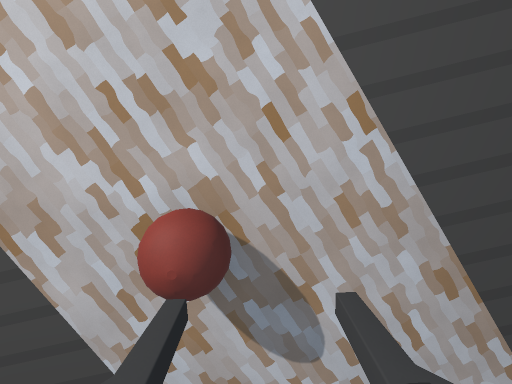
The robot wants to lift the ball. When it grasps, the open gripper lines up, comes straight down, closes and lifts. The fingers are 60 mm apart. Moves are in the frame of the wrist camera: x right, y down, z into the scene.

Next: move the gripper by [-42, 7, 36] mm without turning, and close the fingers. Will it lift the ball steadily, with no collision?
No.
